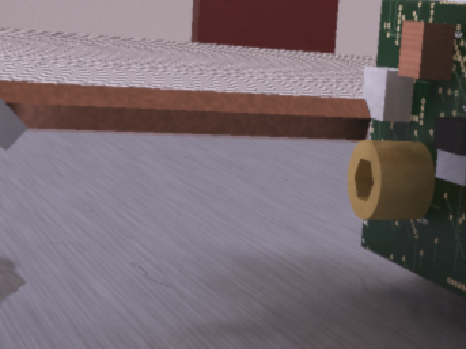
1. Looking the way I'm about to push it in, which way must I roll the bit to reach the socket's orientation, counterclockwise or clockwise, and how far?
Clockwise, 12.8°.
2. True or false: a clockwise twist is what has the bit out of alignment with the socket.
False
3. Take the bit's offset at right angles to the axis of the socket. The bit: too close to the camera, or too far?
Too close
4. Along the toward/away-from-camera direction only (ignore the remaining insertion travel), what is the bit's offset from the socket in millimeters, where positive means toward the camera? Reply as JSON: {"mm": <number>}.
{"mm": 5.7}
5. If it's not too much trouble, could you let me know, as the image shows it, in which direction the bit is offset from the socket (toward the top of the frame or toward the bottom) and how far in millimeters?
Toward the top of the frame, 10.5 mm
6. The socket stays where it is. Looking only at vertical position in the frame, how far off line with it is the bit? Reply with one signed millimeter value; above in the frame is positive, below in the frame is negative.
+10.5 mm
